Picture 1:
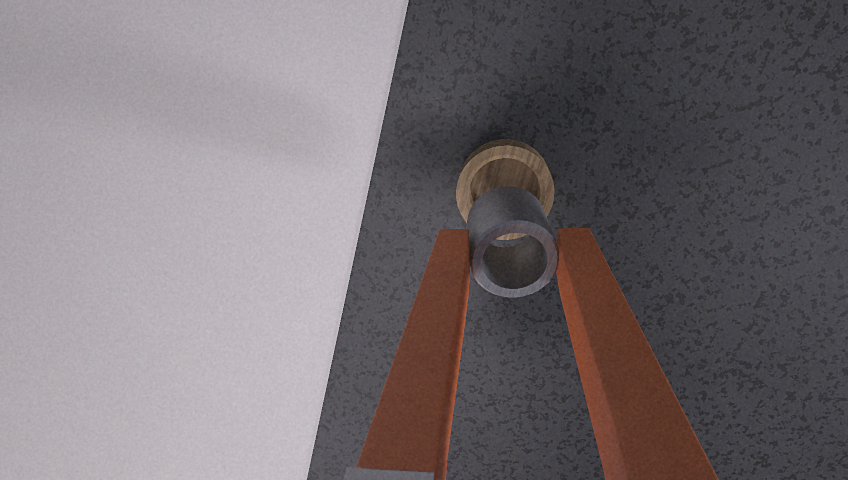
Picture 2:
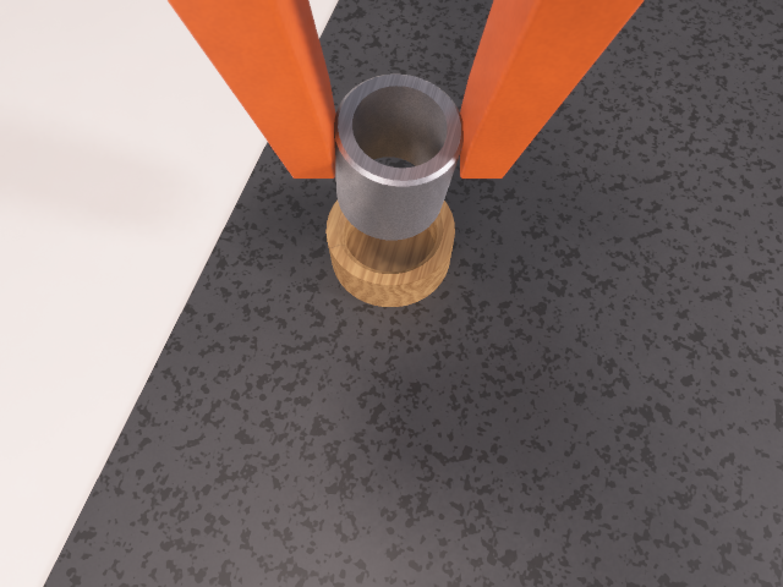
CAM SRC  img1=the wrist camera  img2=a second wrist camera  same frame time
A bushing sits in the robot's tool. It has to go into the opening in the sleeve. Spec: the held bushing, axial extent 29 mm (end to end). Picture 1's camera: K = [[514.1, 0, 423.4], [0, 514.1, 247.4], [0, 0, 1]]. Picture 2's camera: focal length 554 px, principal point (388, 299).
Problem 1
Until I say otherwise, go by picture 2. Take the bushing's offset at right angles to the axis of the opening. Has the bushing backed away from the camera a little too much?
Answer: No
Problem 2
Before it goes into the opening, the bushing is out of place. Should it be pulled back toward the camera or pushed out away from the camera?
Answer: Pushed out
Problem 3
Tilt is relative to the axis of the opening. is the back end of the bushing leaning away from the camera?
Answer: no
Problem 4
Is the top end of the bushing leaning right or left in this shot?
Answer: Right.
